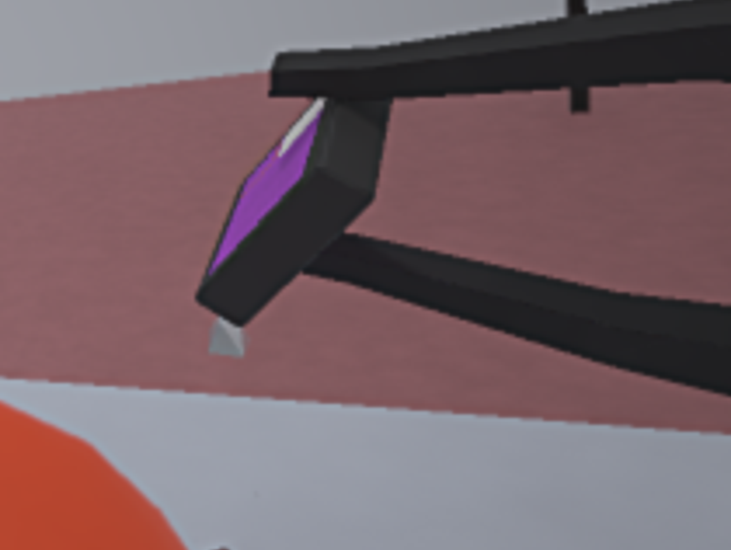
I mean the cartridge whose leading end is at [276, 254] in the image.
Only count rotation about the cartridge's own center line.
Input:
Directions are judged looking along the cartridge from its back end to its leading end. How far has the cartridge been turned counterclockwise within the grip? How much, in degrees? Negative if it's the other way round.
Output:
30.8
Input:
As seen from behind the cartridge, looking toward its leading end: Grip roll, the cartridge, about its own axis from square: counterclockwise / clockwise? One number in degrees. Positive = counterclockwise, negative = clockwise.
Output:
30.8
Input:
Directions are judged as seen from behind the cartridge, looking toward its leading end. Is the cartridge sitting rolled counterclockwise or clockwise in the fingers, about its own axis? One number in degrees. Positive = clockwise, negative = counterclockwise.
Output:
-30.8
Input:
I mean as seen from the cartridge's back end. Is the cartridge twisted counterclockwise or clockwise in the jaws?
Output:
Counterclockwise
